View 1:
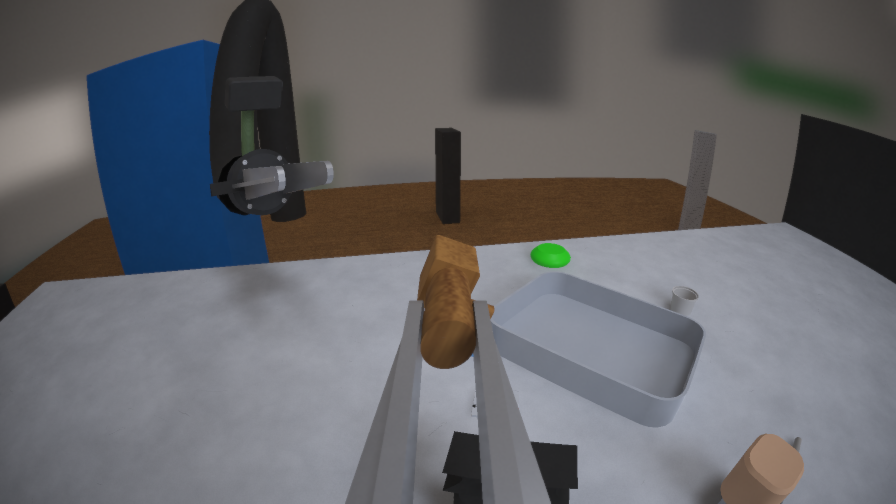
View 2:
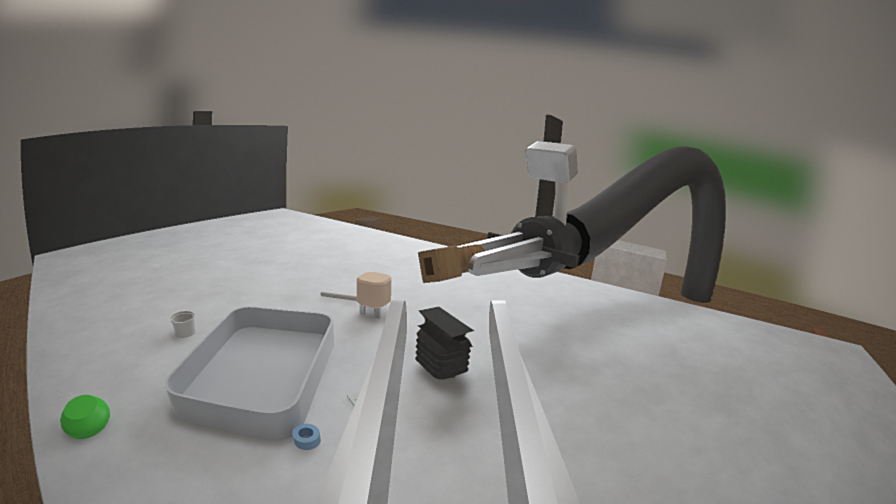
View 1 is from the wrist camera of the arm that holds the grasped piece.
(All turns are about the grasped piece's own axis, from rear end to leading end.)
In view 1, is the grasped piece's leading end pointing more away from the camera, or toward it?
Away
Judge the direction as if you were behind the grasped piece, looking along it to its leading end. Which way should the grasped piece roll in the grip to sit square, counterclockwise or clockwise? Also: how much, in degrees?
21° counterclockwise
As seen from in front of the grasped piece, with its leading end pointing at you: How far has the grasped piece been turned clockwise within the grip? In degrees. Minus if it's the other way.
-21
